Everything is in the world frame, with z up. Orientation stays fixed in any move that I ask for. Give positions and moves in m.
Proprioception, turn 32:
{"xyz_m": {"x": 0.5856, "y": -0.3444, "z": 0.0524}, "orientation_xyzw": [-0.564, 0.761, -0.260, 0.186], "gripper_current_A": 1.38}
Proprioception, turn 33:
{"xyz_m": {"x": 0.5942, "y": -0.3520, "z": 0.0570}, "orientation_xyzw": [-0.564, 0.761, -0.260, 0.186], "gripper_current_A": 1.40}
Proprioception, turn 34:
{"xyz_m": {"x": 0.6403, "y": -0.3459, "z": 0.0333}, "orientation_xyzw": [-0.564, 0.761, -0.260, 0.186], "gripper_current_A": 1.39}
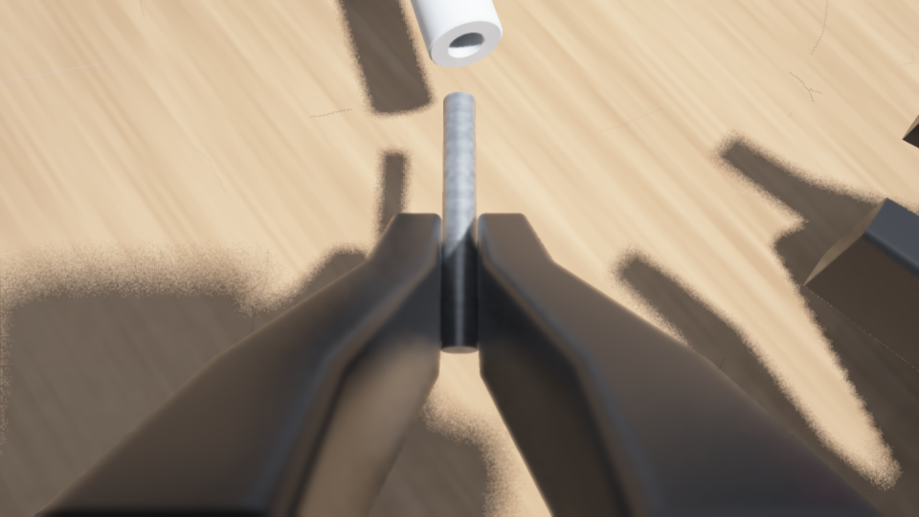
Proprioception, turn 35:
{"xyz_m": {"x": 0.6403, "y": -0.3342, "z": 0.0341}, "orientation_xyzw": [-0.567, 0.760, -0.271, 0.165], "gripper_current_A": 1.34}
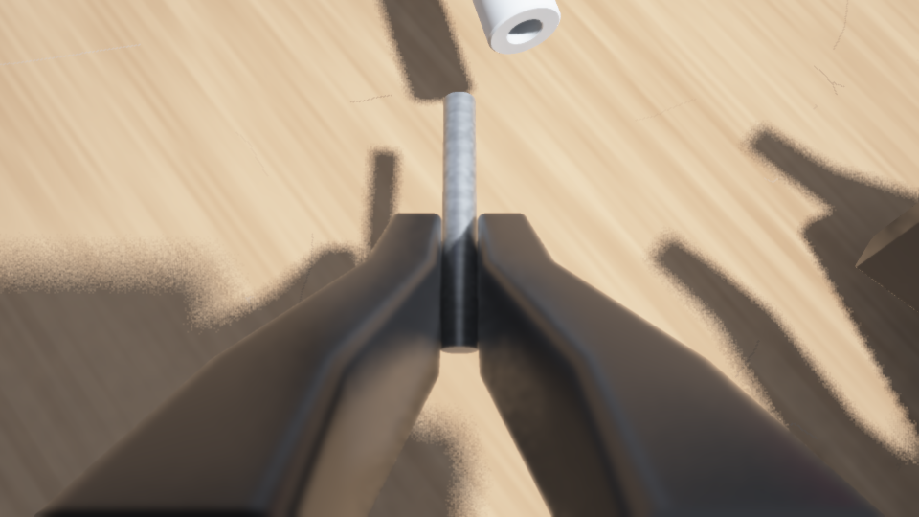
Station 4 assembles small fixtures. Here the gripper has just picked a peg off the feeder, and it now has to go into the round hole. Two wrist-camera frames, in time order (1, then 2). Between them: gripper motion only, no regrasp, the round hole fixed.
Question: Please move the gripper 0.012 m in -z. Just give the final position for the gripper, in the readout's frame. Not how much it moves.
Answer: {"x": 0.6403, "y": -0.3342, "z": 0.0221}

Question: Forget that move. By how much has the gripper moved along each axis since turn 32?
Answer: {"x": 0.0547, "y": 0.0102, "z": -0.0183}
